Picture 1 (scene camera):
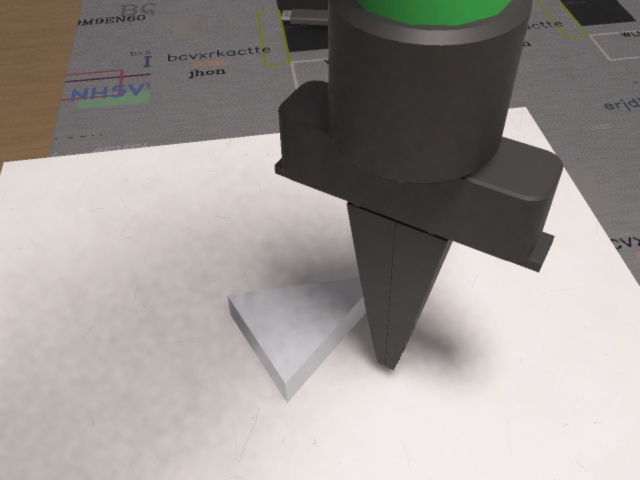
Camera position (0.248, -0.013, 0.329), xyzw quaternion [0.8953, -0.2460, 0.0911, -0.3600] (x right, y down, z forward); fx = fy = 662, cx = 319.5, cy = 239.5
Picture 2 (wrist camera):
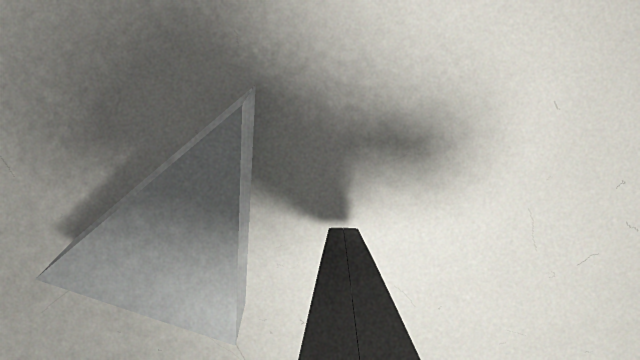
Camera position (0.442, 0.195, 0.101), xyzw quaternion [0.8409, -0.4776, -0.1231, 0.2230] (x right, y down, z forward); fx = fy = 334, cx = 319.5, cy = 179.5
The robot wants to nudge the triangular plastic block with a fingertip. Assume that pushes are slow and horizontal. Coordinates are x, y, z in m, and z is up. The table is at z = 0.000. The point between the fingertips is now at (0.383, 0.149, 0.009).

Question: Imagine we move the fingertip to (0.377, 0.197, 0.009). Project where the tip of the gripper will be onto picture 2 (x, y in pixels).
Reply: (206, 186)

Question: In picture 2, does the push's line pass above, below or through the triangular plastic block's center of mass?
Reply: Above it

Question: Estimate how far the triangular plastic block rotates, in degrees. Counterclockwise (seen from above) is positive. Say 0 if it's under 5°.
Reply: 24

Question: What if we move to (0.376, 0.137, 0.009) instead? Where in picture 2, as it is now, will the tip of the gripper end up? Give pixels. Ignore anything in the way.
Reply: (360, 261)

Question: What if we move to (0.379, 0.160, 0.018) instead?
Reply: (308, 247)
